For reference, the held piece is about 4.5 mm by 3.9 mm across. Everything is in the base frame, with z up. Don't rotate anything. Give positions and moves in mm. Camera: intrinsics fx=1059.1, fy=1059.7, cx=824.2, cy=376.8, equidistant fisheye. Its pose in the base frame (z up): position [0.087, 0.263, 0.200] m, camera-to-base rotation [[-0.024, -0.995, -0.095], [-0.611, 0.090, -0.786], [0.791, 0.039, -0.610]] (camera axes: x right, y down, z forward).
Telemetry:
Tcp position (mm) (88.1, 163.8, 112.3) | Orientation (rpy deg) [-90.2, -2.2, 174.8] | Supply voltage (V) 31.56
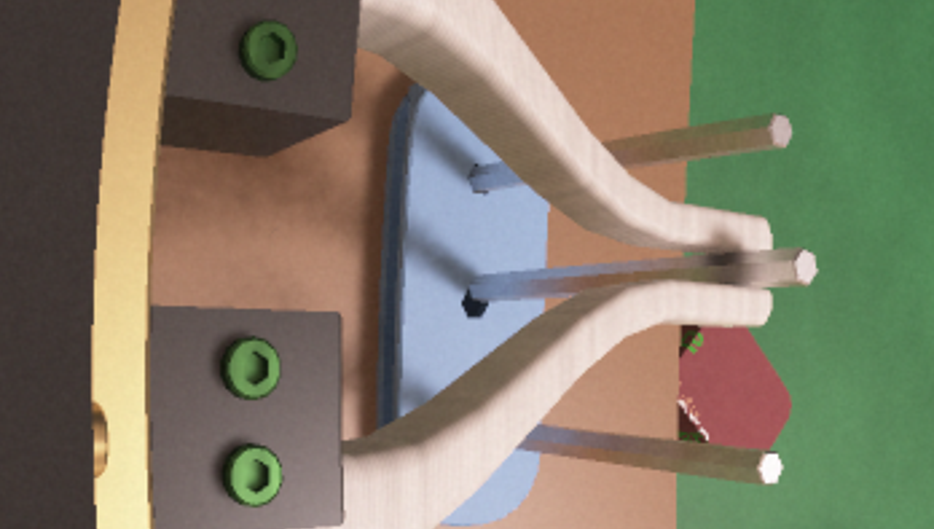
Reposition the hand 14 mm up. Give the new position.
(88.1, 163.8, 126.3)

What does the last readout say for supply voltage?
31.56 V

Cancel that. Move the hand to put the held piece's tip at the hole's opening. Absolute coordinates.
(85.8, 164.6, 112.1)
